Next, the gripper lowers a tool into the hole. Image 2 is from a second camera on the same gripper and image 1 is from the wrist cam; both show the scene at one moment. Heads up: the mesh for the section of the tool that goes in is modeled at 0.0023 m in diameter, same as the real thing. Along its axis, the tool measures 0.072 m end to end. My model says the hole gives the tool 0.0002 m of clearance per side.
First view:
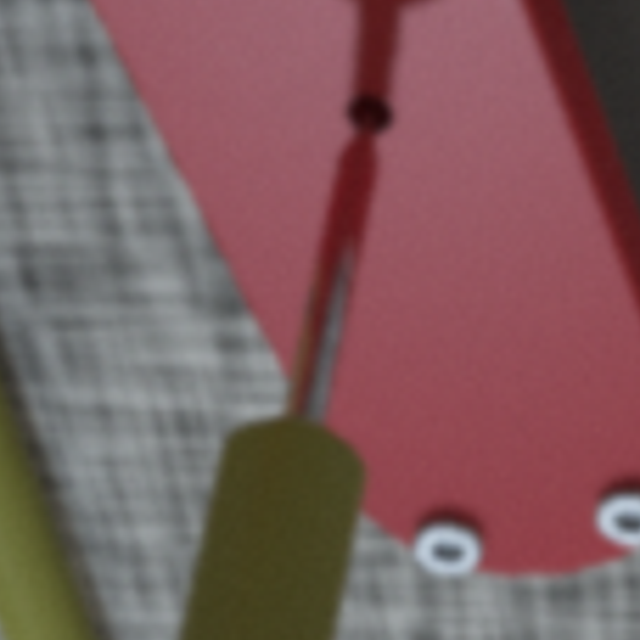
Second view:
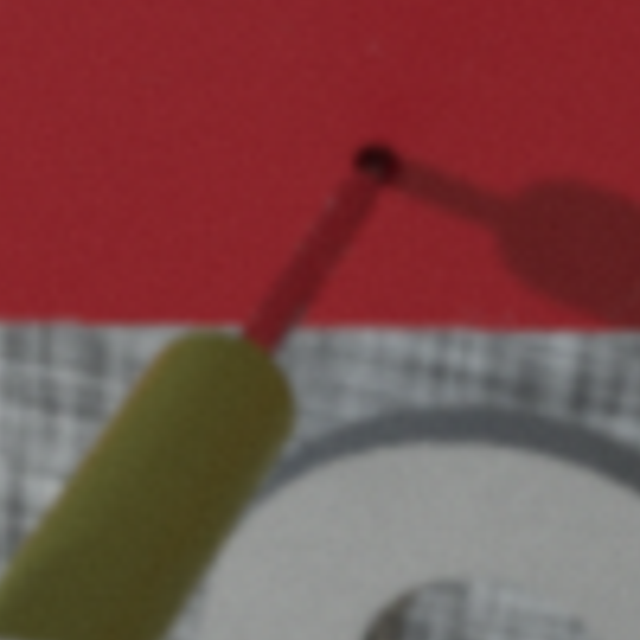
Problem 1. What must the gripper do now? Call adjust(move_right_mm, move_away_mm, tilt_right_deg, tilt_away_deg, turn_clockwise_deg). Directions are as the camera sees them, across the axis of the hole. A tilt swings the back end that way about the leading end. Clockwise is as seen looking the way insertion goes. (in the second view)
adjust(0.0, 0.0, 7, 2, 0)
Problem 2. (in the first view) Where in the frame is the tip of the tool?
(368, 116)
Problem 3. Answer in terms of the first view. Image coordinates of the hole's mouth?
(369, 114)
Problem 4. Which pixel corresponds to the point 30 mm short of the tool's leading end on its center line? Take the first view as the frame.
(278, 538)
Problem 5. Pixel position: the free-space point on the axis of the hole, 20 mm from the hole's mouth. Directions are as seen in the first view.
(327, 357)
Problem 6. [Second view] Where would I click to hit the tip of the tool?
(377, 166)
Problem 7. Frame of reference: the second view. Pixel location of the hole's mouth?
(378, 165)
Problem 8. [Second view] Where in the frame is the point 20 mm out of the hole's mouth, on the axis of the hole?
(299, 375)
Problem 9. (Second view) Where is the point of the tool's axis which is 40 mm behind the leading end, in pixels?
(115, 561)
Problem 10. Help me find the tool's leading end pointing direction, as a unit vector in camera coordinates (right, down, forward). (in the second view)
[0.25, -0.59, 0.77]
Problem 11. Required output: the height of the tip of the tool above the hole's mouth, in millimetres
0 mm
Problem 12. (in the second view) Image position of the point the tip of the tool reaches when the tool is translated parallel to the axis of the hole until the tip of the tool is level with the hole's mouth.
(377, 165)
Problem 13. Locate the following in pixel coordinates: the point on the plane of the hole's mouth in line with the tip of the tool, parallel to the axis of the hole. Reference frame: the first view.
(368, 114)
